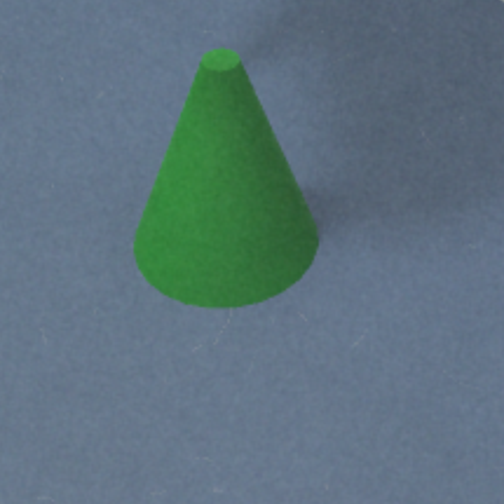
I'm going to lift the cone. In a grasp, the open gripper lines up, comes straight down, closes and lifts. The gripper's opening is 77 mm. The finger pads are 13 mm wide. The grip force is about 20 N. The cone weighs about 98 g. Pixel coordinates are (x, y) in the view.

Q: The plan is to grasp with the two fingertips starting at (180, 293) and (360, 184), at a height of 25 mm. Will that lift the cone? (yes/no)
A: no
